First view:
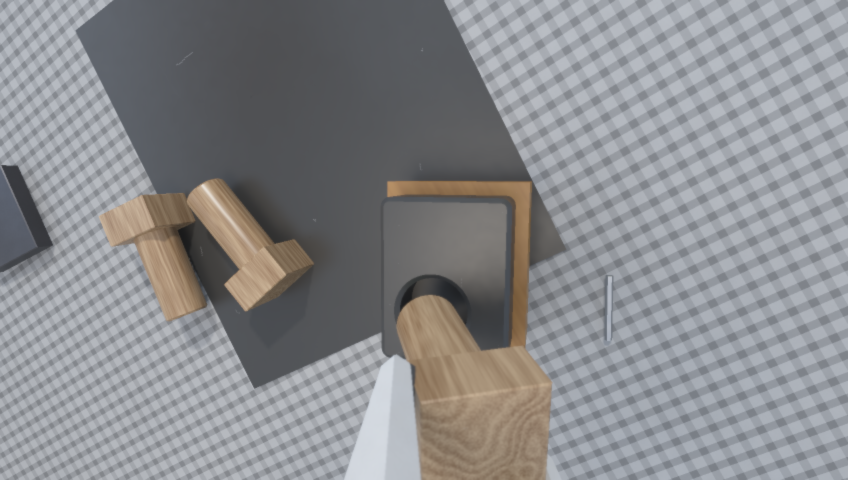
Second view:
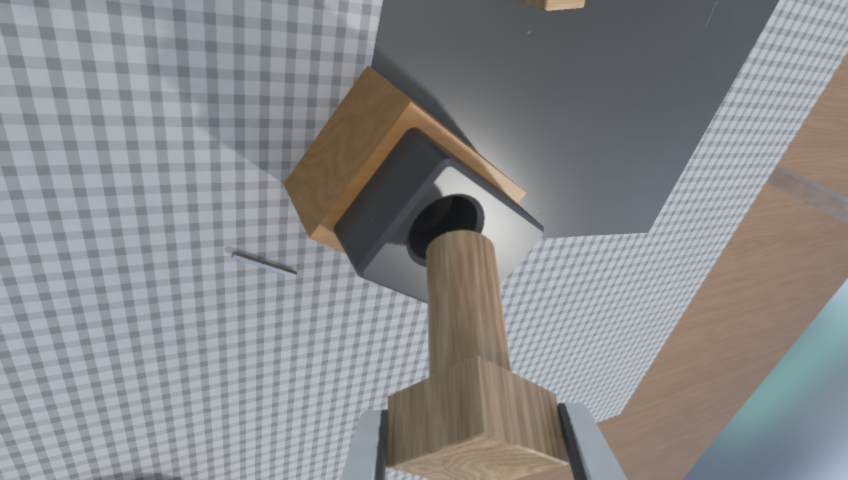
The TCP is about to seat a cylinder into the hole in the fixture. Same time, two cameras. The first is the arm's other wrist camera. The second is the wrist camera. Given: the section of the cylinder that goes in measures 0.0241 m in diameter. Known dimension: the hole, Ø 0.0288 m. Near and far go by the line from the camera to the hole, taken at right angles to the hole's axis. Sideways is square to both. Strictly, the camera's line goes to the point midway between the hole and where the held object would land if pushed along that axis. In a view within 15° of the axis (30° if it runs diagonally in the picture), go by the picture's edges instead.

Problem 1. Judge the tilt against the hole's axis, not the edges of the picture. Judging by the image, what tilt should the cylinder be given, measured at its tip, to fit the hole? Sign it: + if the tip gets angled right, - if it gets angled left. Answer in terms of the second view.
-27°
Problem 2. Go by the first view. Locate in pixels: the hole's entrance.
(432, 313)
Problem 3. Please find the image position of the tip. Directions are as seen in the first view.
(426, 322)
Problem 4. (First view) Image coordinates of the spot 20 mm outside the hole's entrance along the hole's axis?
(420, 327)
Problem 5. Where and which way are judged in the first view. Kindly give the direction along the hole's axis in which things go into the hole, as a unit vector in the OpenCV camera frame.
[0.23, -0.12, 0.96]
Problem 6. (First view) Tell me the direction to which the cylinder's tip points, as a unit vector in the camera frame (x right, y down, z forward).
[-0.21, -0.29, 0.94]
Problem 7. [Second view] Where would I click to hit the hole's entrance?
(446, 232)
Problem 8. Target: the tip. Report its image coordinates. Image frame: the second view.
(460, 250)
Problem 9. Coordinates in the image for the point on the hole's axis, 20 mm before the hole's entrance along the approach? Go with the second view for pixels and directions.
(473, 264)
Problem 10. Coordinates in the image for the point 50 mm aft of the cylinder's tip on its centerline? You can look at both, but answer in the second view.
(470, 384)
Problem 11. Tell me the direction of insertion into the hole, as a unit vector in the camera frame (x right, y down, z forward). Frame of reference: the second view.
[-0.43, -0.55, 0.71]
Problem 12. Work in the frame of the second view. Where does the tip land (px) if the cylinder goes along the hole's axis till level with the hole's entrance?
(445, 232)
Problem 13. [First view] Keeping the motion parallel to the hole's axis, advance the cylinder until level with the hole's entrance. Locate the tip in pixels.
(433, 314)
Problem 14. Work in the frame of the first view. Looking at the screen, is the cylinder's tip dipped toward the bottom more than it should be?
No
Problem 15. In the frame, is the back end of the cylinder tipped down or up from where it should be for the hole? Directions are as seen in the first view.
down
